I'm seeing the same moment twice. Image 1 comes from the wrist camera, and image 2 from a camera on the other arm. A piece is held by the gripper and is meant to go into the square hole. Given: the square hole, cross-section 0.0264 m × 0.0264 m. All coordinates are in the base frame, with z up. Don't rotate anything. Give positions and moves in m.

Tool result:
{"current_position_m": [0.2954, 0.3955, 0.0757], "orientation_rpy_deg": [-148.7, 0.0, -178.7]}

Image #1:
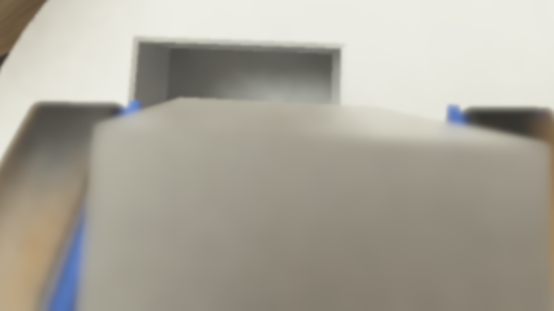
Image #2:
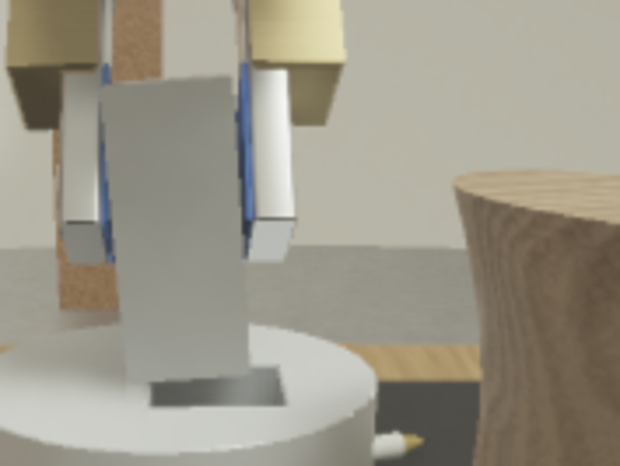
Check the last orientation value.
[-148.7, 0.0, -178.7]
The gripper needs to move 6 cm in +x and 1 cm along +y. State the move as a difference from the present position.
[0.0600, 0.0100, 0.0000]
